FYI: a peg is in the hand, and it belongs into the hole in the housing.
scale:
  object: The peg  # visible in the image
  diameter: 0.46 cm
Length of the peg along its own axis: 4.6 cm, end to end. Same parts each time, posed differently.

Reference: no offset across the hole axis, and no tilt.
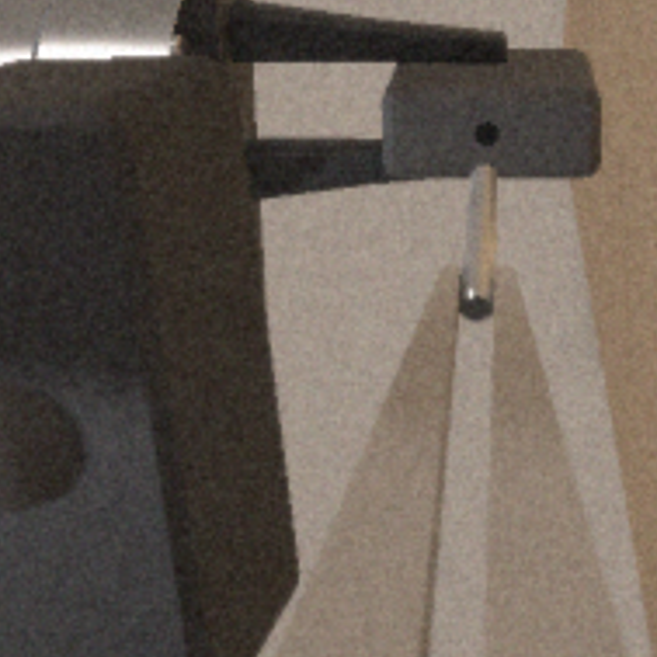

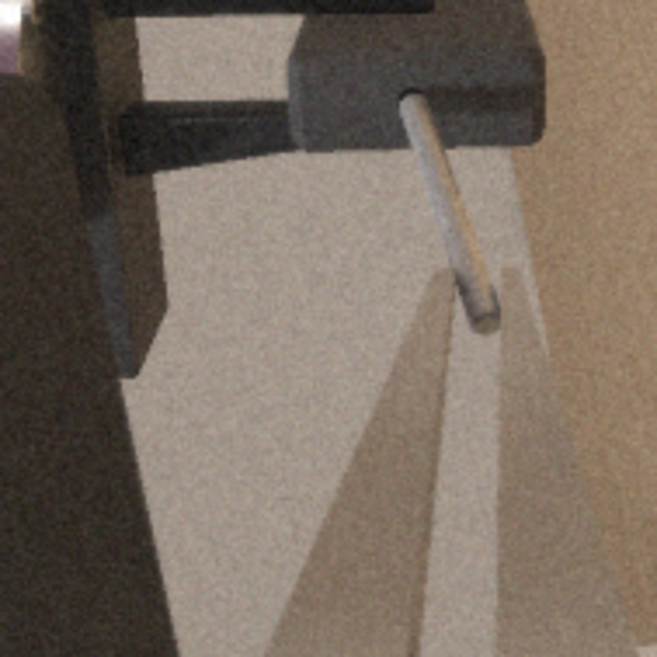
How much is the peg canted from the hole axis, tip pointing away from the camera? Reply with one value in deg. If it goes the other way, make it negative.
-16
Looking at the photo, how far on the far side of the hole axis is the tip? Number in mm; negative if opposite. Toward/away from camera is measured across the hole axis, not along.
0.0
